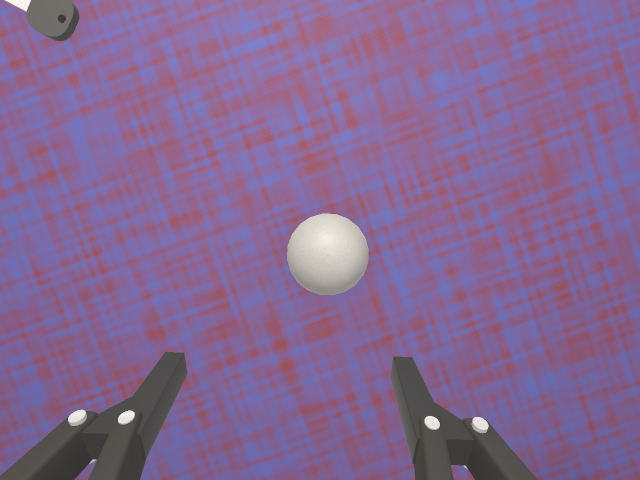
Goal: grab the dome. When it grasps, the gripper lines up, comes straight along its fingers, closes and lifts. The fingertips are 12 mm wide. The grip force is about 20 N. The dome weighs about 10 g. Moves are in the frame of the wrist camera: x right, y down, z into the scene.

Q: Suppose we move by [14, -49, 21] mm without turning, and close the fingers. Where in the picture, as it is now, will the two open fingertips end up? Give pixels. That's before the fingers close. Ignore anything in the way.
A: [234, 242] and [412, 247]

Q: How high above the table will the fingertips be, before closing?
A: 7 mm

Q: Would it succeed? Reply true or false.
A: true
